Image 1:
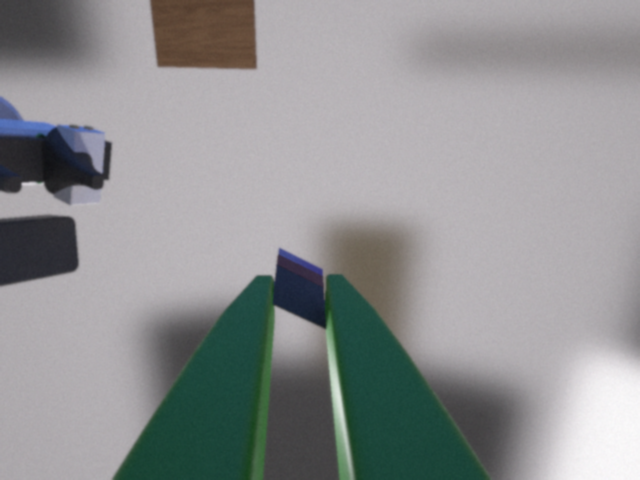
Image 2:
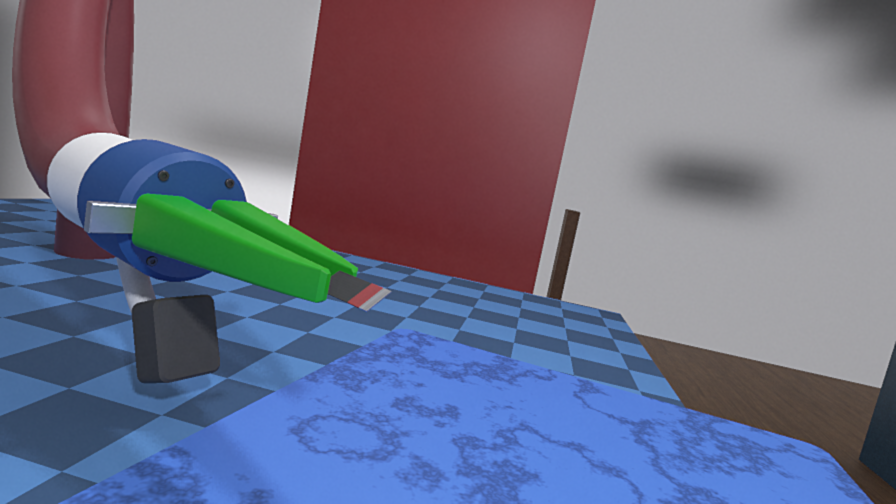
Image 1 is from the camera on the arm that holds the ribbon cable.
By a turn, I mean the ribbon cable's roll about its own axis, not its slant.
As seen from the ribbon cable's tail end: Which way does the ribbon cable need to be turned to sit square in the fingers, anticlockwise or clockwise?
anticlockwise
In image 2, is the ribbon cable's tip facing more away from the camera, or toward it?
toward
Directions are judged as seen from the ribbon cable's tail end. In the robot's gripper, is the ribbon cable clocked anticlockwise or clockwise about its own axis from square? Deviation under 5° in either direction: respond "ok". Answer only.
clockwise
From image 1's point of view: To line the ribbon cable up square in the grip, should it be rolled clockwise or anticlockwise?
anticlockwise
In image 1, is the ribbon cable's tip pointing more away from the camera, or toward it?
away
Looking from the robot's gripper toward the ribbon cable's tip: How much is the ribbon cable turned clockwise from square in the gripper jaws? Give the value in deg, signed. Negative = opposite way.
29
